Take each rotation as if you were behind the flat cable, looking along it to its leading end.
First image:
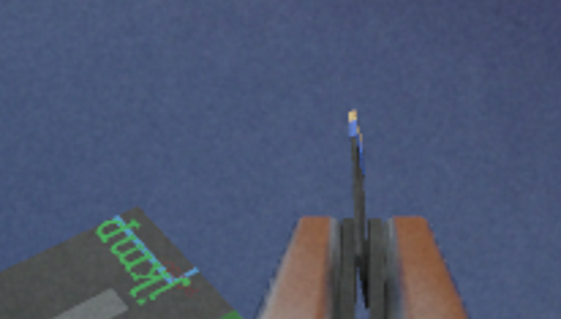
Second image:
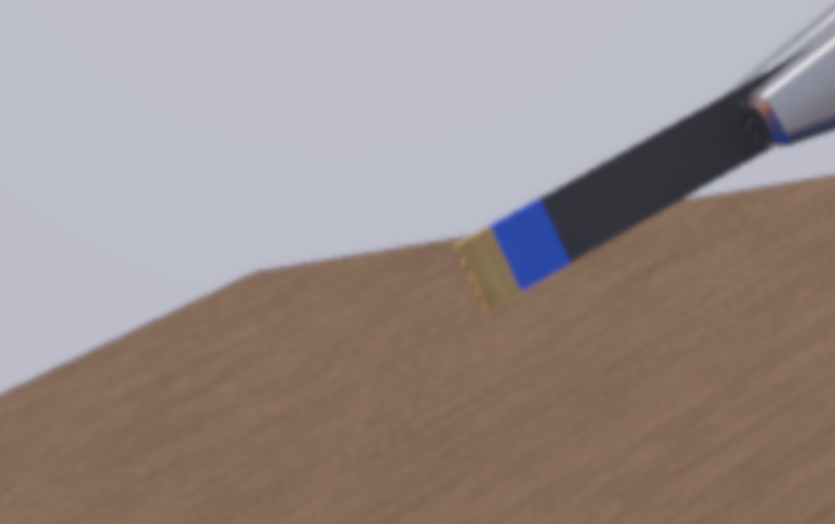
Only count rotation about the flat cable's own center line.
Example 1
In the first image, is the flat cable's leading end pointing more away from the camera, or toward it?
Away
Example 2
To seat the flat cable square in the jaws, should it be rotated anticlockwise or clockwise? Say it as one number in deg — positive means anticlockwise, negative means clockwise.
-10
